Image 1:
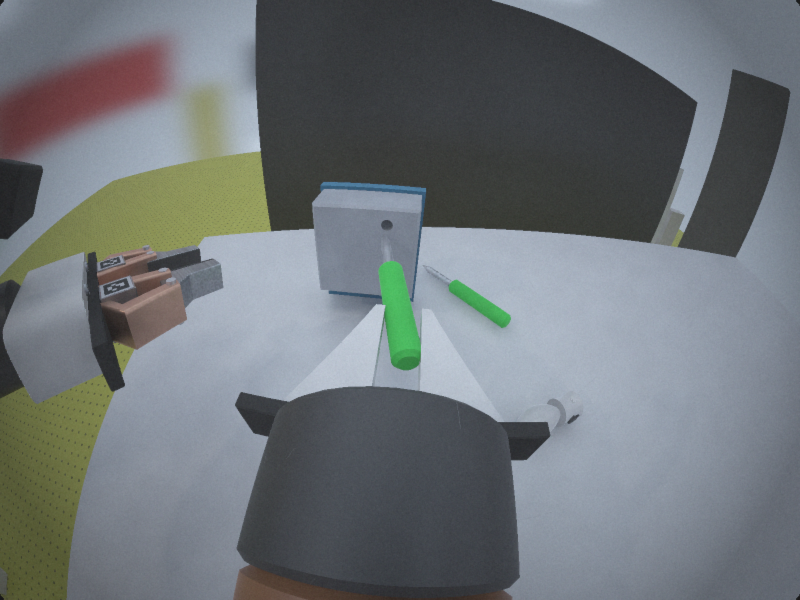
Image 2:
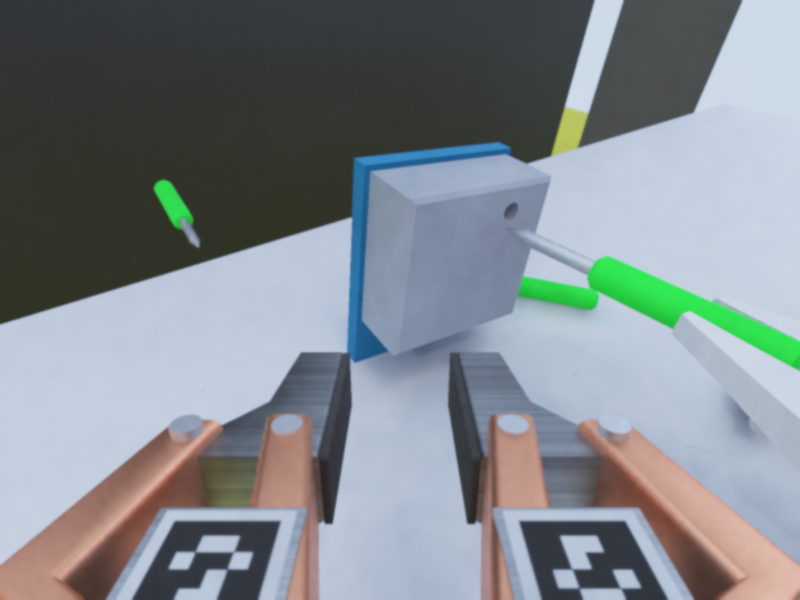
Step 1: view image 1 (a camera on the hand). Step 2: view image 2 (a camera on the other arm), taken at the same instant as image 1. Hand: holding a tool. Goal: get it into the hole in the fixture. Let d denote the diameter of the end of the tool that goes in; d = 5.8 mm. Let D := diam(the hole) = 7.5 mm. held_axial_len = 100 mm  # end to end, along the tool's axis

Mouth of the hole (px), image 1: [386, 225]
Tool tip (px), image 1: [383, 235]
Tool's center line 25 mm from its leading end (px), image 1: [387, 256]
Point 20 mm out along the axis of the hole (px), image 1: [383, 240]
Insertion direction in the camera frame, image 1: [0.07, -0.64, 0.77]
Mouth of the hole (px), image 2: [511, 211]
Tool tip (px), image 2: [507, 228]
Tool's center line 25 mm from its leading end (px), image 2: [562, 254]
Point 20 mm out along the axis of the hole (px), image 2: [548, 233]
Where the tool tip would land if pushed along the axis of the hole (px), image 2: [504, 226]
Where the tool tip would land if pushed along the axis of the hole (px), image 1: [384, 234]
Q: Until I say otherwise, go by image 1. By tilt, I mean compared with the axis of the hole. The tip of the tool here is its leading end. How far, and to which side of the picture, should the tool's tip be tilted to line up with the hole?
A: 12° to the right
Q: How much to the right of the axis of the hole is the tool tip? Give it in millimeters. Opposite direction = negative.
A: -0.4
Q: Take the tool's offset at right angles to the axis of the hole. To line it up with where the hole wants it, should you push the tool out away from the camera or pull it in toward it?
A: Pull in
